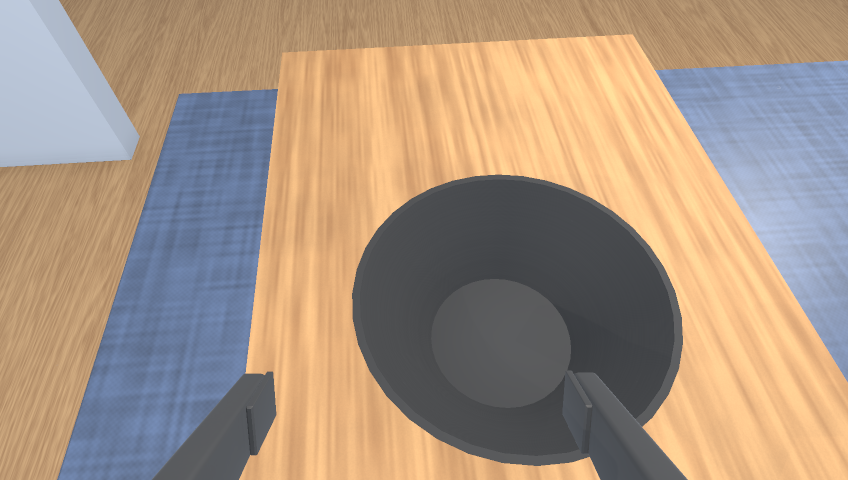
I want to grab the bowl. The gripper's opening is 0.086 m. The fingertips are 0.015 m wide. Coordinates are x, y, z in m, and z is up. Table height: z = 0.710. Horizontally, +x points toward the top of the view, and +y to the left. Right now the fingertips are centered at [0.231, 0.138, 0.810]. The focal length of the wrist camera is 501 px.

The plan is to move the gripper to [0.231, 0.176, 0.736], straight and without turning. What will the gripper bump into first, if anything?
The bowl
